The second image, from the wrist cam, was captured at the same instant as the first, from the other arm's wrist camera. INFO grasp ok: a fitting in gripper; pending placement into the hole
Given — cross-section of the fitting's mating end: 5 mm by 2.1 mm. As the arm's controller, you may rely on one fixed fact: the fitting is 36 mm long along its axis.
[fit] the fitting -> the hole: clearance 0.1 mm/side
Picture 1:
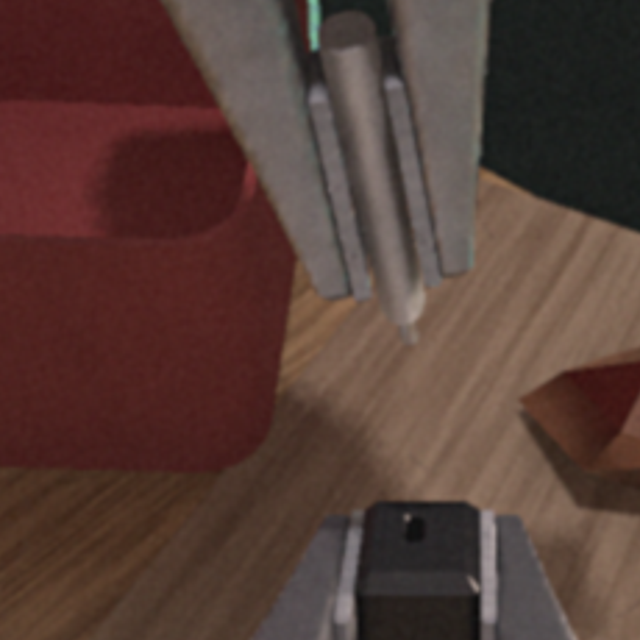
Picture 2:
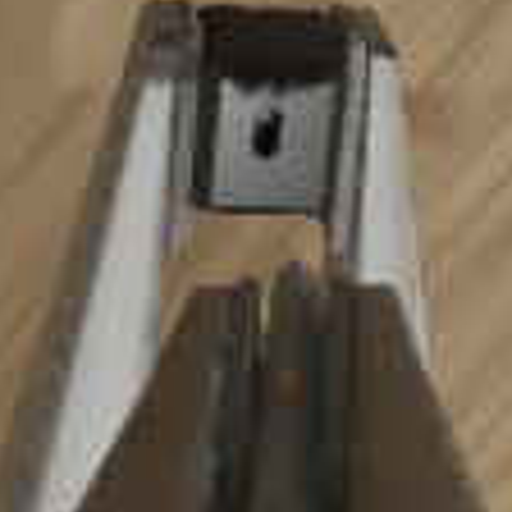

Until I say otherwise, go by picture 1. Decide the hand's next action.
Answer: Swing the fitting's rear end 9° right and 4° to the far side, pivoting on its leading end. Roll it 7° clockwise, as seen from its rear end. Shift the fitting 1.5 mm to the far side. Then push it straight in.
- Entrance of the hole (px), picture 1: (415, 527)
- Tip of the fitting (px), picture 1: (409, 333)
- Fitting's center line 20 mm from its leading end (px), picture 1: (375, 176)
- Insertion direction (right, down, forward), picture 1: [0.00, 0.92, 0.40]
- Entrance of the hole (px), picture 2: (267, 132)
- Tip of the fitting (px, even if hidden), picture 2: (300, 285)
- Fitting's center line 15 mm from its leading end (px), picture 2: (294, 390)
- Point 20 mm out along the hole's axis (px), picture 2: (291, 226)
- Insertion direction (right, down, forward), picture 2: [-0.16, -0.30, 0.94]
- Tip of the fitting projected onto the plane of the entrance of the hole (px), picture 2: (265, 146)
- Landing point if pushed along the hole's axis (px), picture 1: (414, 535)
